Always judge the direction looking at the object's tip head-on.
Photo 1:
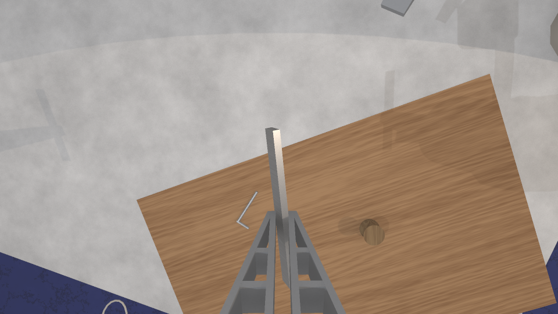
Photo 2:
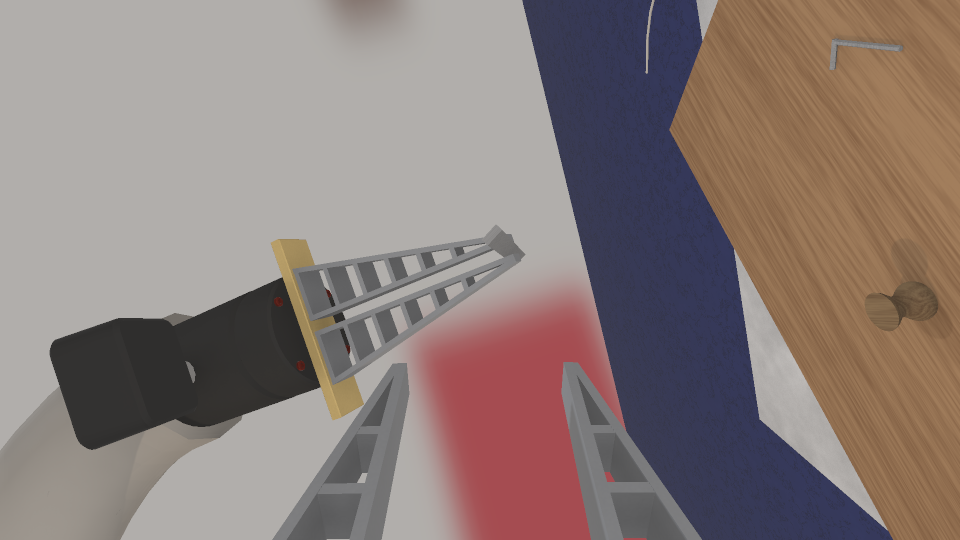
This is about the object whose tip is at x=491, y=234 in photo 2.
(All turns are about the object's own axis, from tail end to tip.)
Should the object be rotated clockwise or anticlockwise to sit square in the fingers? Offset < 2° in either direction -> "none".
Clockwise

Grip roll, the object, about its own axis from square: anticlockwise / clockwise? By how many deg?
Anticlockwise, 27°
